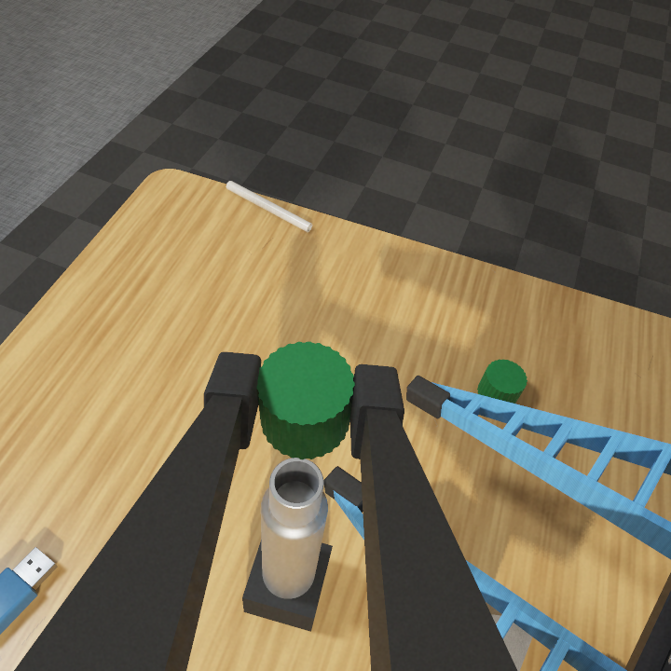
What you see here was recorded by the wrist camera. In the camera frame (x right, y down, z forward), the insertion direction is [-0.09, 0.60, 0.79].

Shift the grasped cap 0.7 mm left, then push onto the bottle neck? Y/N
No. Tilt the grasped cap's top 3 degrees right, pivoting on its lower end. Then make that move, and slide it straight on.
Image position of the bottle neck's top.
(296, 481)
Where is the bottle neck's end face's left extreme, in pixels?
(269, 479)
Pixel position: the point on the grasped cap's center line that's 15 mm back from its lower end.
(305, 386)
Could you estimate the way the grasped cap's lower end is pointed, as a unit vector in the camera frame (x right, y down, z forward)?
[-0.04, 0.59, 0.81]
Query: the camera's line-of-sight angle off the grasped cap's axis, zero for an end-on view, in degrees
28 degrees
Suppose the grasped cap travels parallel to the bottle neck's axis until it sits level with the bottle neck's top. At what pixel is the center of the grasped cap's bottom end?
(299, 480)
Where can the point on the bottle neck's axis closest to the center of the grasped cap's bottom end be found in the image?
(302, 419)
